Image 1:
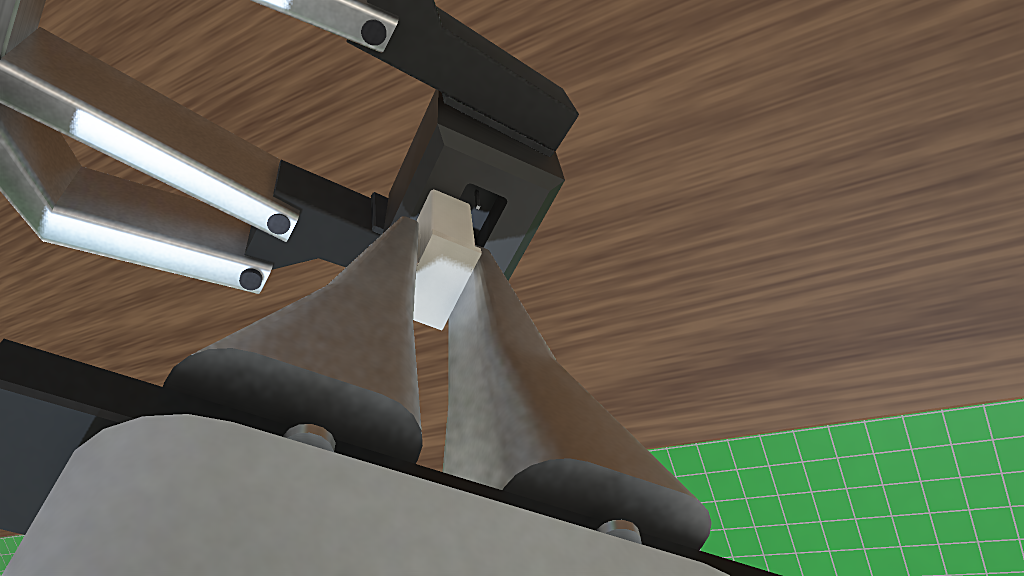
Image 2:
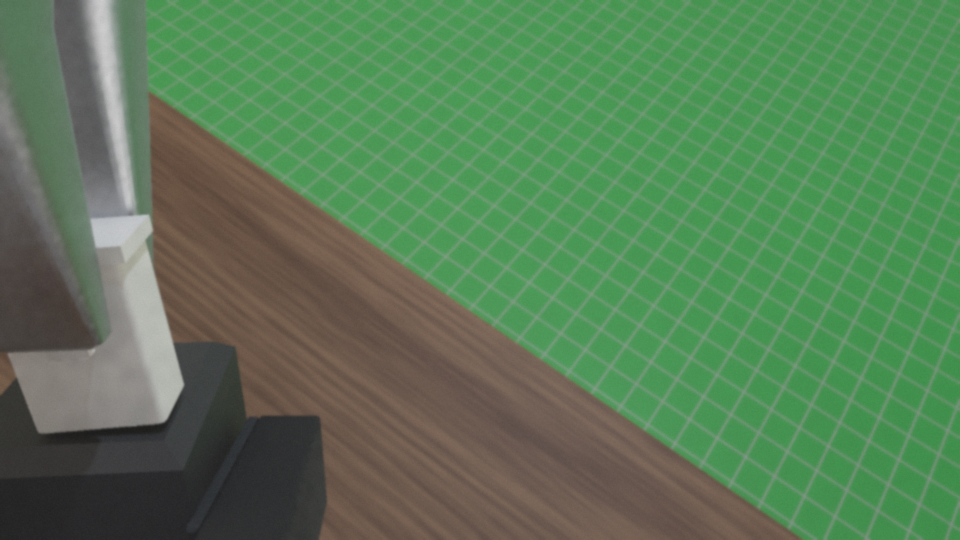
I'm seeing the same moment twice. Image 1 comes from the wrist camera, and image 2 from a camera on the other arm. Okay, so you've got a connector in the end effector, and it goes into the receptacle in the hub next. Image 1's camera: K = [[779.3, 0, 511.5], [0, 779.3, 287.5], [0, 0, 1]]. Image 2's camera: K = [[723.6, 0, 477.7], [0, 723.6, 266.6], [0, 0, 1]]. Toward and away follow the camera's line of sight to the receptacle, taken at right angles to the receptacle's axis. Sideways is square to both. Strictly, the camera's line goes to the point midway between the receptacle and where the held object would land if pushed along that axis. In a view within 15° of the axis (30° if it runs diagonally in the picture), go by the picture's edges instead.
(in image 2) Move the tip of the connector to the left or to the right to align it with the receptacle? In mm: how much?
0.4 mm left
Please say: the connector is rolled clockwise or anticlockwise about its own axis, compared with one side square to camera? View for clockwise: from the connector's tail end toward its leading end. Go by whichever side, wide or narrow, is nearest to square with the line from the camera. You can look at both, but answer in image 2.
Clockwise
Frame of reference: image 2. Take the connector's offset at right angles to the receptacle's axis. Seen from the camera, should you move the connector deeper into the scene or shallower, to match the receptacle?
Deeper
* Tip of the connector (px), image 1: (436, 228)
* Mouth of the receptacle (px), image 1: (471, 223)
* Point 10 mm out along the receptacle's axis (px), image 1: (473, 246)
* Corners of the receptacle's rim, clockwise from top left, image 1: (467, 181), (509, 199), (475, 262), (435, 246)
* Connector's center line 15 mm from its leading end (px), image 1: (437, 262)
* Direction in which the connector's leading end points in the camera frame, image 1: [-0.09, -0.47, 0.88]
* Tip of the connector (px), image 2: (114, 408)
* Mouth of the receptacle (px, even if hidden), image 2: (105, 387)
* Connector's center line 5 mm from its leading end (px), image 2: (103, 374)
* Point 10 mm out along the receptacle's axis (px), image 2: (88, 321)
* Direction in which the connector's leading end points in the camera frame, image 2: [0.05, 0.90, 0.43]
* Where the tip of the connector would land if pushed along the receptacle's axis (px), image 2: (116, 414)
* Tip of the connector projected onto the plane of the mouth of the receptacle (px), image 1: (436, 226)
